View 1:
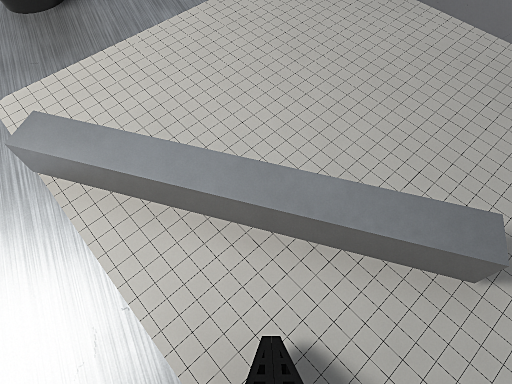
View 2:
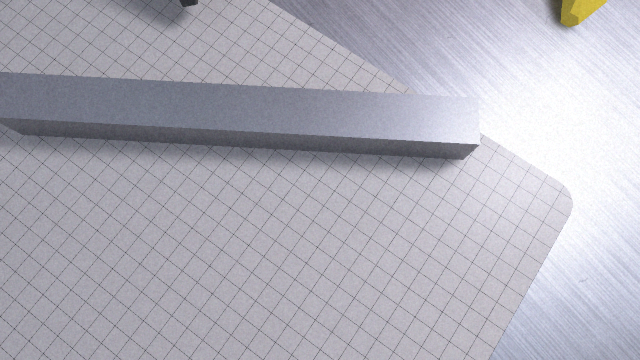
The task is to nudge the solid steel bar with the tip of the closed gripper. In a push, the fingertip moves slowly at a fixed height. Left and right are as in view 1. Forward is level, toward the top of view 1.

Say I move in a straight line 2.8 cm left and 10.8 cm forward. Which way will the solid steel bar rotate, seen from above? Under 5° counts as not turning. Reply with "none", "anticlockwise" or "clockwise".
none

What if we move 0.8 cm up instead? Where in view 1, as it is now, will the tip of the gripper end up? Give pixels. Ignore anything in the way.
(271, 345)

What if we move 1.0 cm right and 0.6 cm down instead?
(292, 348)
